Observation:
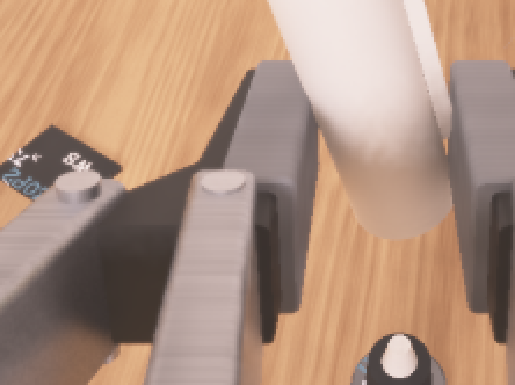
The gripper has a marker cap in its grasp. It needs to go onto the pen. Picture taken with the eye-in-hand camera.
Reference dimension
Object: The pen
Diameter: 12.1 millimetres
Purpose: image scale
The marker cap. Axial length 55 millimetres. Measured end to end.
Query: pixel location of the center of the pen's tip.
[399, 344]
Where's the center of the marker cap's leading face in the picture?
[404, 197]
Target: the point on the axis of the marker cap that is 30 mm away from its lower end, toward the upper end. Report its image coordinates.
[355, 53]
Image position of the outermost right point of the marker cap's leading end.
[456, 191]
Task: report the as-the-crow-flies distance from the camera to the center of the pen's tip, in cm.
16.2 cm
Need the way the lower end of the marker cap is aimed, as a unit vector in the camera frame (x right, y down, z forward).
[0.23, 0.74, 0.63]
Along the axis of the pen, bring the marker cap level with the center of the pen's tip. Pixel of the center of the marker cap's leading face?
[401, 305]
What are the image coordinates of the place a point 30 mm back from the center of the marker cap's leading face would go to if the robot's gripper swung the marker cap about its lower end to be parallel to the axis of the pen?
[407, 51]
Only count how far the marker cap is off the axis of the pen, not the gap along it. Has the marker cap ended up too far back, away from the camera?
Yes
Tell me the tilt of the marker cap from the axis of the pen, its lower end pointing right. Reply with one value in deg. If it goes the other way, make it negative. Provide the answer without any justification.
13
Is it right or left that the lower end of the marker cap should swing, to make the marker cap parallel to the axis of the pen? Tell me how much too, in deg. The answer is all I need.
left, 13°
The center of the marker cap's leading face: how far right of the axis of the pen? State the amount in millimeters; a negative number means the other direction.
0.2
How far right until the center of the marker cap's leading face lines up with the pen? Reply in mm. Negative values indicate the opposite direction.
-0.2
